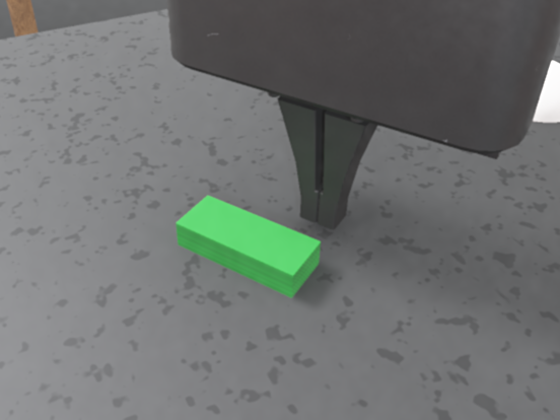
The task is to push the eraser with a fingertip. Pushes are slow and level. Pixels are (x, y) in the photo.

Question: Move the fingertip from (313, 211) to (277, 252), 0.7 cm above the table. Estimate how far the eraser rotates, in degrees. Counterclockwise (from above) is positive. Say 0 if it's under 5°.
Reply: -27
